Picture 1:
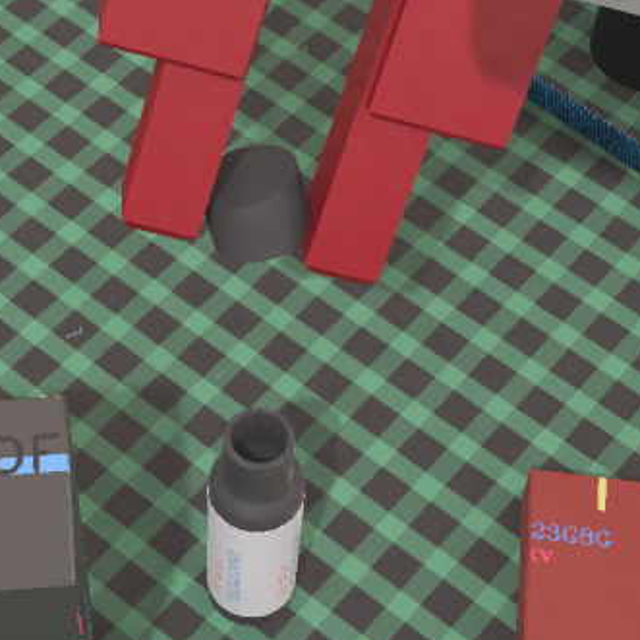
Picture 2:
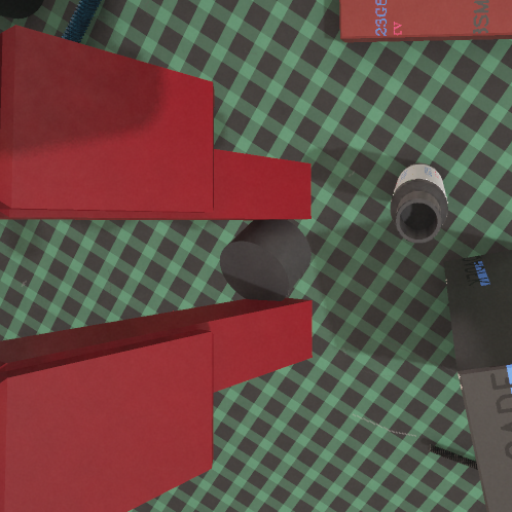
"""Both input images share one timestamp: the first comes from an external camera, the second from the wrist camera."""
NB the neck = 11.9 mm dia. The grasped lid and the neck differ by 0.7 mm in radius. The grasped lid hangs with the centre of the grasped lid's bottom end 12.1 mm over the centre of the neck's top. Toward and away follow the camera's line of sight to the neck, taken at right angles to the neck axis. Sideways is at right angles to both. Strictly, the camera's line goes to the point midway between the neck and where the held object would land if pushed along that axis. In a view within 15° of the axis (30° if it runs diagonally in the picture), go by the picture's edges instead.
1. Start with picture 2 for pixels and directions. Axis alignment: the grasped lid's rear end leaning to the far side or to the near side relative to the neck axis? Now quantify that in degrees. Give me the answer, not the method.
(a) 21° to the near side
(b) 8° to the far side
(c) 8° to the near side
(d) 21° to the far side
d

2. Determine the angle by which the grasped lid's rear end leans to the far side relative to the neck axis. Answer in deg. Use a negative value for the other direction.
21

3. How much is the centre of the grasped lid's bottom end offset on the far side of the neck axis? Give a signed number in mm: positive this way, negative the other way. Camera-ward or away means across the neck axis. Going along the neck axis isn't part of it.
19

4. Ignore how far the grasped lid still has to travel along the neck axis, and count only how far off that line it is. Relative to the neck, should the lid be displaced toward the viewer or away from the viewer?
Toward the viewer

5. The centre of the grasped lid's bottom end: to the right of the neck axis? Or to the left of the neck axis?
left

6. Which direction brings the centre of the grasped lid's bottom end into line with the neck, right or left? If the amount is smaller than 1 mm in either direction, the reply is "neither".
right

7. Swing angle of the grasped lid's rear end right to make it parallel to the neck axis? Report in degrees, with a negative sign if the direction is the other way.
3

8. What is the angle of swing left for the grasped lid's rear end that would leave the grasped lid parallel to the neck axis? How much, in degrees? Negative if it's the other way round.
-3

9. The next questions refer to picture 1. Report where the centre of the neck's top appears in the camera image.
[259, 437]

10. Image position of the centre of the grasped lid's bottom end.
[263, 231]

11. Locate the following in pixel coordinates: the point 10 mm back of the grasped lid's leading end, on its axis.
[249, 183]

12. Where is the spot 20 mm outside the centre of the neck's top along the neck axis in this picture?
[263, 369]

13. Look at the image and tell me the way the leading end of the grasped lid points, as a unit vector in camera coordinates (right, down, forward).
[0.24, 0.72, 0.65]

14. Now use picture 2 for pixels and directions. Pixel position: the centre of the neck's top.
[418, 221]

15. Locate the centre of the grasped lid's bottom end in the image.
[279, 245]

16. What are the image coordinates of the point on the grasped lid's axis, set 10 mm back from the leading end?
[257, 270]

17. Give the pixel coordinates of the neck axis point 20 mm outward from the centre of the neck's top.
[417, 244]

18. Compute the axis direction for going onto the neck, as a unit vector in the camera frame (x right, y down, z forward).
[0.11, -0.21, 0.97]

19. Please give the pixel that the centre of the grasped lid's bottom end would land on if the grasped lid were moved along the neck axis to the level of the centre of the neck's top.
[292, 232]

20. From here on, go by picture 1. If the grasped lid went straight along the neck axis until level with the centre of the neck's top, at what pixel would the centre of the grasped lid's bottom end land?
[261, 274]
